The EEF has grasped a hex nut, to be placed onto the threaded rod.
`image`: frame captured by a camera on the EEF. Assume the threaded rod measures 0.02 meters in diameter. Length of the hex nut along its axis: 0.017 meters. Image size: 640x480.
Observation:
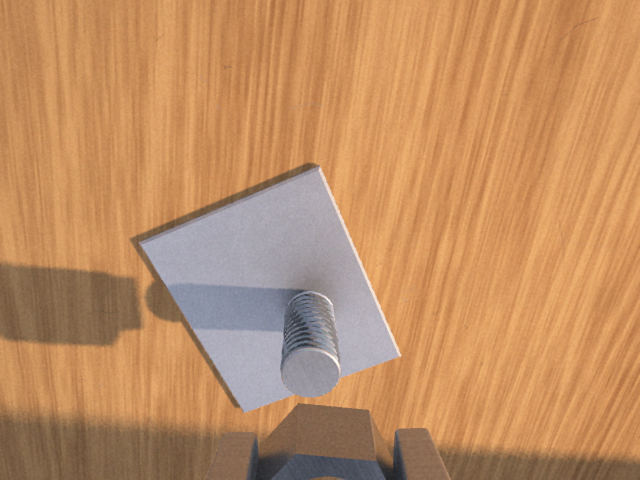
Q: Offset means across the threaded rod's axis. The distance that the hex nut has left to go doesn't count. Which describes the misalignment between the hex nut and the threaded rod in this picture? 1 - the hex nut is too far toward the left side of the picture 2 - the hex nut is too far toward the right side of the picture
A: 2
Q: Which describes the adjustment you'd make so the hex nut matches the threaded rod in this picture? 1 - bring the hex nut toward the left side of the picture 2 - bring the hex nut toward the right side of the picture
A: 1
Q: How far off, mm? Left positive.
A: -3.6 mm
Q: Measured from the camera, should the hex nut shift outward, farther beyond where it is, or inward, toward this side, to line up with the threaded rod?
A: Inward
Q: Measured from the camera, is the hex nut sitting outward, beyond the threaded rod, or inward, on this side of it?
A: Outward
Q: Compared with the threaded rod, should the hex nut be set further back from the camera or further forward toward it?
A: Further forward
